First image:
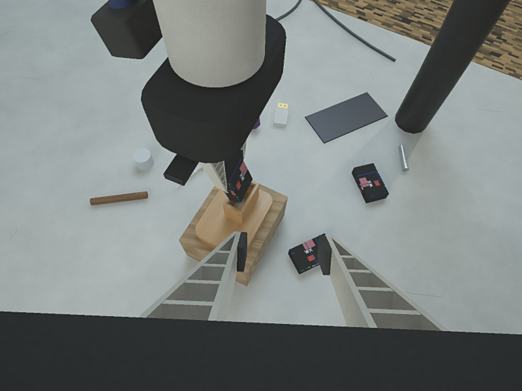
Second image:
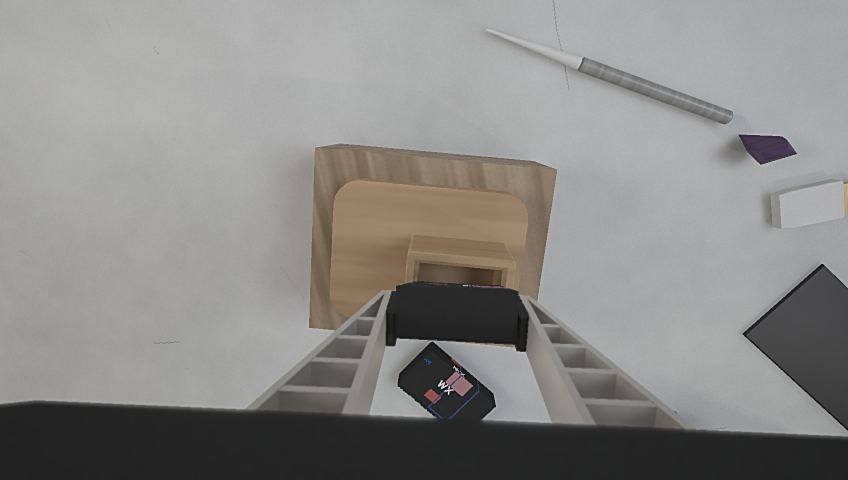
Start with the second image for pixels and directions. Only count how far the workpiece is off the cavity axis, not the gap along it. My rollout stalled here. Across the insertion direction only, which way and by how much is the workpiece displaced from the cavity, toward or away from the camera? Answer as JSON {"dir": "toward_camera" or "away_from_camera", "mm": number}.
{"dir": "away_from_camera", "mm": 1.3}

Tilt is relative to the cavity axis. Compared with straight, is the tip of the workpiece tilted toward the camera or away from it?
The tip is tilted 17.2° away from the camera.

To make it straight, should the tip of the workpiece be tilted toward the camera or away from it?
The tip should be tilted 17.2° toward the camera.

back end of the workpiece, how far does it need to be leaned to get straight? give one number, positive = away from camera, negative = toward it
+17.2°

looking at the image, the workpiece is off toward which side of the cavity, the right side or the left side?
the left side

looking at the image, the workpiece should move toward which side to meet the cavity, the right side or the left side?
the right side

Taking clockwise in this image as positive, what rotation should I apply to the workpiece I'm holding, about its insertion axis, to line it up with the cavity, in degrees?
+3.4°
